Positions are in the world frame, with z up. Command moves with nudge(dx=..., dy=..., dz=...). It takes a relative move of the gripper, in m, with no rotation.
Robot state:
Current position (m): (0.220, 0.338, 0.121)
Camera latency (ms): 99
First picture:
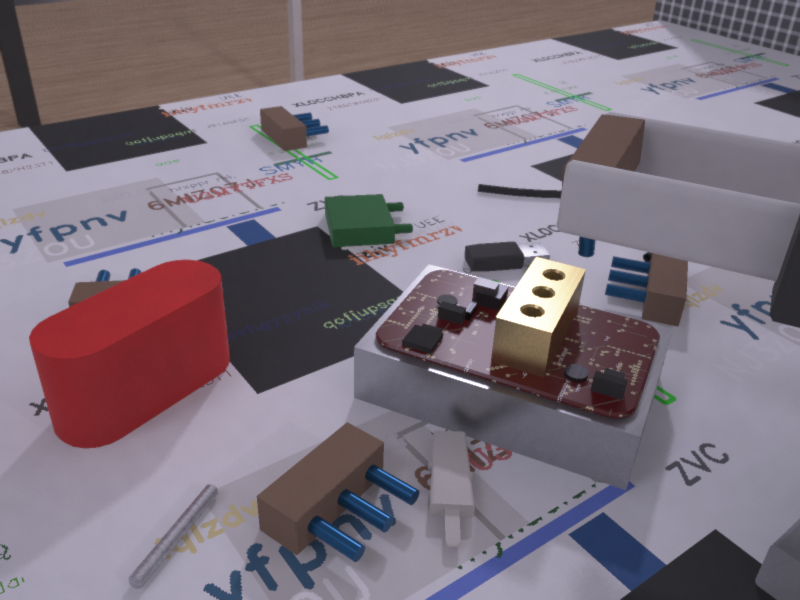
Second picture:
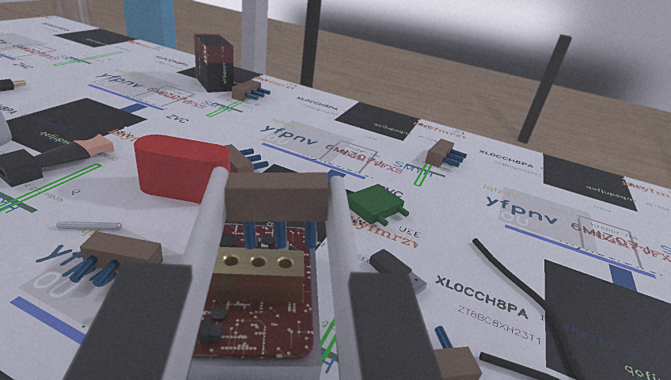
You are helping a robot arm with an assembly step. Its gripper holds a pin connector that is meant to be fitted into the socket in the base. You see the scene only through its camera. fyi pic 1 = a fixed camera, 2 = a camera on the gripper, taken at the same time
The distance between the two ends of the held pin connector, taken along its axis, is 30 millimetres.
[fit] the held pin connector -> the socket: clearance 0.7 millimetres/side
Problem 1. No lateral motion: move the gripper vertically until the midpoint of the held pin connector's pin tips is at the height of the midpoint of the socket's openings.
nudge(dx=0.000, dy=0.000, dz=-0.020)
